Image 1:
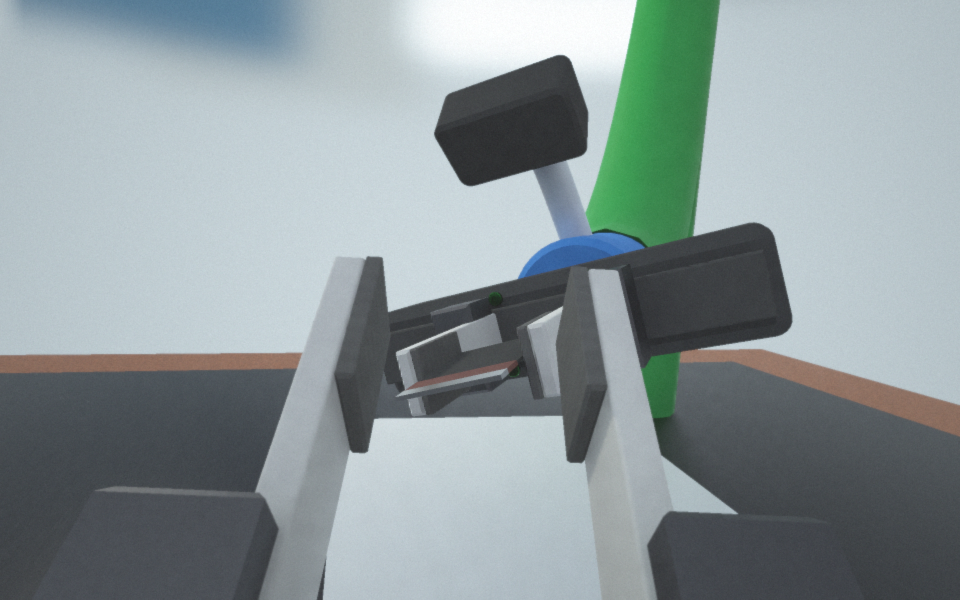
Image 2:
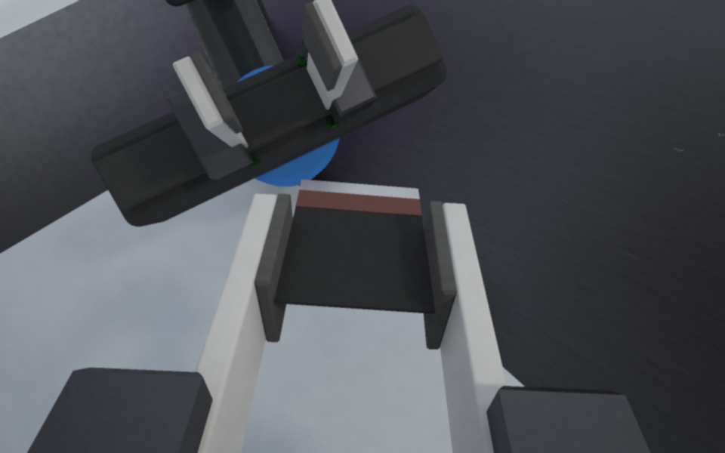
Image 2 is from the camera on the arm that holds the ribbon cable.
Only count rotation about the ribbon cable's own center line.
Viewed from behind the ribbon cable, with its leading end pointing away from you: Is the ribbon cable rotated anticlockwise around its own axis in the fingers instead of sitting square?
no
